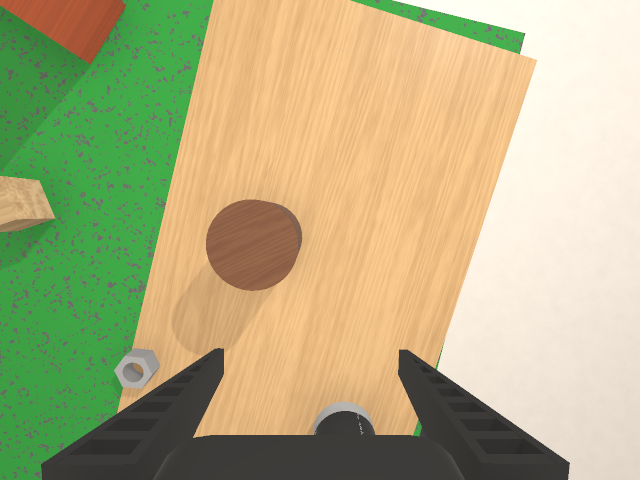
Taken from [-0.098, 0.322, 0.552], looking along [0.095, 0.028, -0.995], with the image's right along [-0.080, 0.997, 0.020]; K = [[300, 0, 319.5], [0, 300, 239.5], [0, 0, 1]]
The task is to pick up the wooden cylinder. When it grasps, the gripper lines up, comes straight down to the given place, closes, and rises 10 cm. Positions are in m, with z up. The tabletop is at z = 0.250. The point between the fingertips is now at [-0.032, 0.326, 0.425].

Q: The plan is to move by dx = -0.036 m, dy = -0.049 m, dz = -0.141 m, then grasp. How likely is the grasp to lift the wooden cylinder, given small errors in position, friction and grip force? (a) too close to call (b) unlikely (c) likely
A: c

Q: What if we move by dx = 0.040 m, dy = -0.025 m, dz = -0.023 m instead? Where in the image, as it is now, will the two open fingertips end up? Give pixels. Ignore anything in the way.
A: [186, 409] and [332, 409]

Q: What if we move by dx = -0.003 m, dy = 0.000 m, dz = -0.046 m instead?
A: [247, 318] and [377, 319]
